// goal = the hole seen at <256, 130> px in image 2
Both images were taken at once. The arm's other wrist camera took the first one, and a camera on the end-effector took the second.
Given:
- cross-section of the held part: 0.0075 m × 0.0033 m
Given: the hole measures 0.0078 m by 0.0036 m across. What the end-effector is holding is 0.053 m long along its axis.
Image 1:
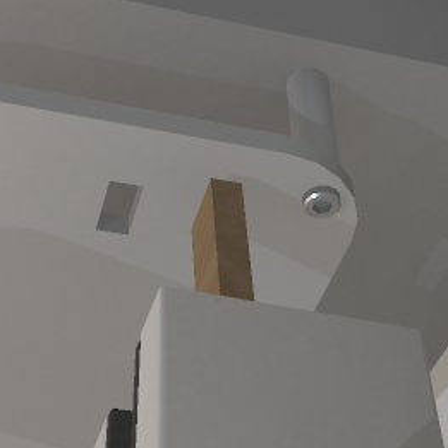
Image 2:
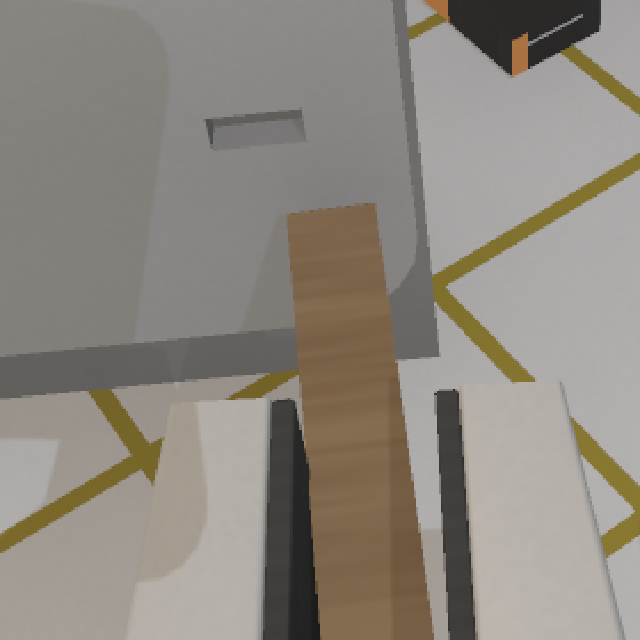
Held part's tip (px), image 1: (216, 204)
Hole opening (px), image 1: (119, 208)
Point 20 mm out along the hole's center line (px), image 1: (112, 361)
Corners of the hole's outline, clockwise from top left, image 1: (109, 180), (143, 186), (128, 234), (95, 229)
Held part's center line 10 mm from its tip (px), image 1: (222, 275)
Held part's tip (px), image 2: (332, 219)
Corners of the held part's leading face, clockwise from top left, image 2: (286, 211), (374, 200), (377, 226), (290, 237)
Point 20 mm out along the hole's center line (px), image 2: (255, 324)
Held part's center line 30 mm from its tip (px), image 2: (366, 531)
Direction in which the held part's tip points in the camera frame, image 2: [-0.11, -0.78, 0.62]
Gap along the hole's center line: 2.0 mm
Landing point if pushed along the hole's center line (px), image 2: (331, 201)
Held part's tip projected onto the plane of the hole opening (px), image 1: (215, 190)
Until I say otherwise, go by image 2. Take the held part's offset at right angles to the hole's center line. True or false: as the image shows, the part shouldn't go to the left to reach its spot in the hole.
False
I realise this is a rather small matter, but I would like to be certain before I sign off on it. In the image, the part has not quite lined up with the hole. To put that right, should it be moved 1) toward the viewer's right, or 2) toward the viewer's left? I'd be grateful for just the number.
2
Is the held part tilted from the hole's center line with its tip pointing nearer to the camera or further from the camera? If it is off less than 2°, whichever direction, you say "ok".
ok
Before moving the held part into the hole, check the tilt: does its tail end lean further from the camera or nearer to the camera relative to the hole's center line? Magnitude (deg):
Further, 1°
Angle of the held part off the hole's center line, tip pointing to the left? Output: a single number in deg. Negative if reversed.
+3
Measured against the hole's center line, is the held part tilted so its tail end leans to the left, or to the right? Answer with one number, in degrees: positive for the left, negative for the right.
-3
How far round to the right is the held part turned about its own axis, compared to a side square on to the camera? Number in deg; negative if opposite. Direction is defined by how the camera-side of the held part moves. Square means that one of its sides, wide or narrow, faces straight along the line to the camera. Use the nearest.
-2
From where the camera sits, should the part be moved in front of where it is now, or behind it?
in front
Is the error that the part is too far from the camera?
Yes
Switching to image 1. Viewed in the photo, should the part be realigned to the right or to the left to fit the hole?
Left
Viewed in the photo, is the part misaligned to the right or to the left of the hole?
Right
